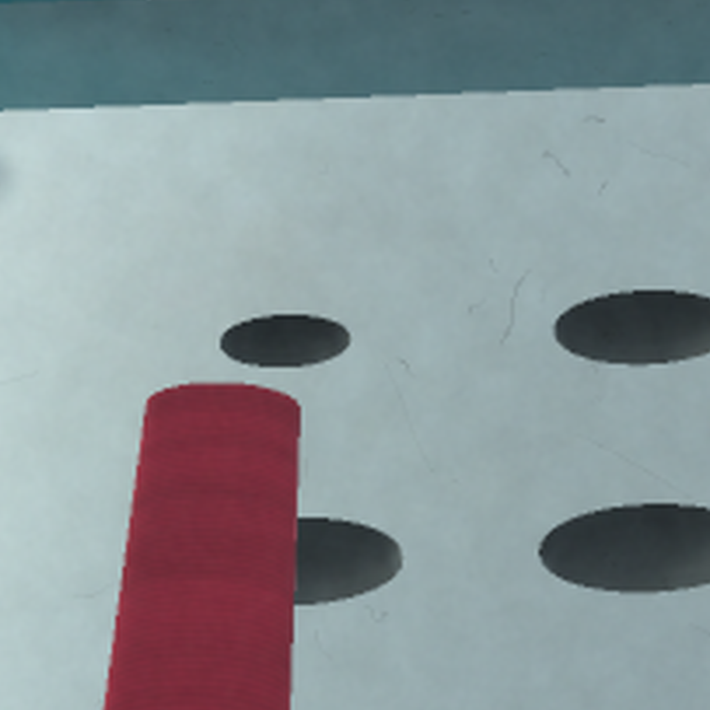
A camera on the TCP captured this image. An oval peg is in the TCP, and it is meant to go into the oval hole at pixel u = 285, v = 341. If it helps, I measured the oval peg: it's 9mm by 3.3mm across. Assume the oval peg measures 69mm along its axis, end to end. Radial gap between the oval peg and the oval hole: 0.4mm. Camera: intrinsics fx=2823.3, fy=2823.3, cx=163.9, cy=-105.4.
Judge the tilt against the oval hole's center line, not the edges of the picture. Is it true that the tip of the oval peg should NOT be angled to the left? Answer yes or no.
no
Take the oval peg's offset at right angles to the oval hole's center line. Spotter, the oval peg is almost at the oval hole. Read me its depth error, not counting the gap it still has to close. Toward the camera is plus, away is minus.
+10 mm
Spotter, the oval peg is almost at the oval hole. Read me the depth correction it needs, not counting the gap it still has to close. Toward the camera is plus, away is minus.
-10 mm
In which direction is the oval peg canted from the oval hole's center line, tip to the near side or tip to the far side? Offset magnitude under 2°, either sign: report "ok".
Near side
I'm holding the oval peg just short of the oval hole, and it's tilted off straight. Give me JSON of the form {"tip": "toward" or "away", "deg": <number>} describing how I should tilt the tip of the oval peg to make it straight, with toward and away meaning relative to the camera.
{"tip": "away", "deg": 11}
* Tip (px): (223, 407)
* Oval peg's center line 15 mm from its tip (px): (210, 547)
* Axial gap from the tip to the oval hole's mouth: 47 mm
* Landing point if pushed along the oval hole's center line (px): (209, 214)
